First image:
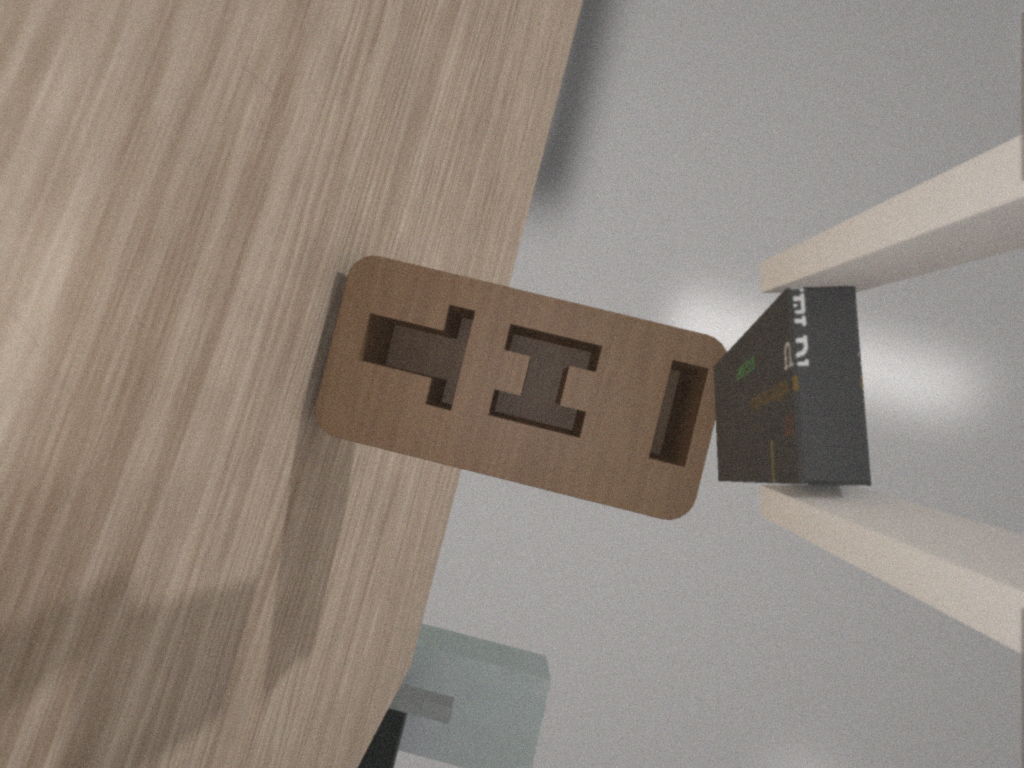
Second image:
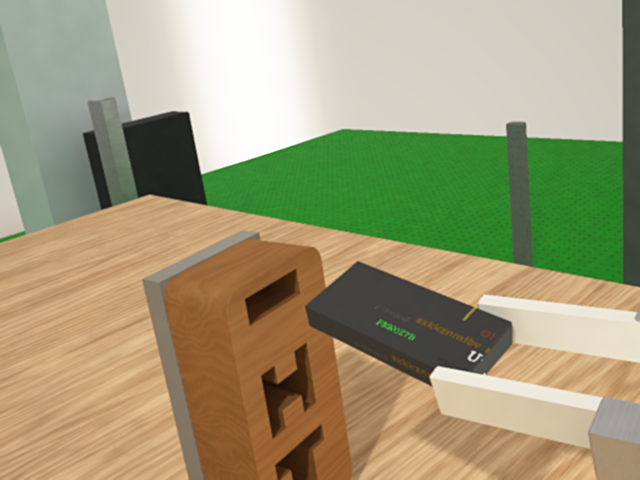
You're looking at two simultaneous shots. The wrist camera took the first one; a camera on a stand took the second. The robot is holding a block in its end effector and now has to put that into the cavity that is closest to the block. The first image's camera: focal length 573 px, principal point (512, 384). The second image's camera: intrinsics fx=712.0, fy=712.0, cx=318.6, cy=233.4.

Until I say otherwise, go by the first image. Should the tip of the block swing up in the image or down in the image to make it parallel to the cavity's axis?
up
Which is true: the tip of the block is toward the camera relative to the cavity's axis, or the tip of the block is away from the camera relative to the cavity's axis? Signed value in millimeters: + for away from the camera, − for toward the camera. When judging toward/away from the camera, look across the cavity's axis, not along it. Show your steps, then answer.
The first image: tip at (734, 423), cavity at (678, 413)
The second image: tip at (332, 292), cavity at (273, 296)
Let g be the gap along the axis, d the offset away from the first image's camera, and s the offset downward in the first image
s ≈ 0.1 mm
In the first image it looks 17.9 mm out along the axis: 0.25 g + 0.97 d = 17.9
In the second image it looks 27.0 mm out along the axis: 0.77 g - 0.36 d + 0.53 s = 27.0
Solving: g = 38.9 mm, d = 8.4 mm
Final answer: 8.4
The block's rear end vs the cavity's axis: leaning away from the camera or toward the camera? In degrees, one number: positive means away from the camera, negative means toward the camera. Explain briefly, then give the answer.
Tip at (734, 423)
50 mm back along its center line: (778, 404)
If it were straight, that would be at (808, 435)
The difference has a component of 33.2 px toward the camera
At about 4.19 px/mm, that's 33.2 / 4.19 = 7.9 mm
Its rear end leans asin(7.9 / 50) = 9° that way, so its tip points away from the camera
Final answer: -9
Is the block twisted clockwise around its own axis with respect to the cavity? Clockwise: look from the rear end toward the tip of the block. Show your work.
Across its tip, its midline runs from (732, 368) to (737, 479)
Matched to the cavity, that would run from (746, 370) to (723, 477)
So it's rolled about 14° counterclockwise
Final answer: no
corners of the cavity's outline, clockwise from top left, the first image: (672, 359), (709, 368), (684, 467), (648, 458)
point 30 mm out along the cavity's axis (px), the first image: (701, 417)
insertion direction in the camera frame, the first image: [0.03, 0.01, 1.00]
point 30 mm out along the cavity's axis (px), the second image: (320, 304)
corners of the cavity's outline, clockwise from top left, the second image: (244, 298), (296, 268), (300, 293), (249, 326)
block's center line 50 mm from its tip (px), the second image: (419, 330)
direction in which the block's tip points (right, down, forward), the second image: [-0.73, -0.28, 0.62]
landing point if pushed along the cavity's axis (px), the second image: (270, 281)
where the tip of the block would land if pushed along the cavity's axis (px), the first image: (699, 417)
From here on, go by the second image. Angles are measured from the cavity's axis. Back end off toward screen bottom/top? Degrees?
Toward screen bottom, 12°
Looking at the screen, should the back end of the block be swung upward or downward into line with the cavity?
upward
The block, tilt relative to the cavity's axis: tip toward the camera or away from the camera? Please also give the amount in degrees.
away, 1 degree
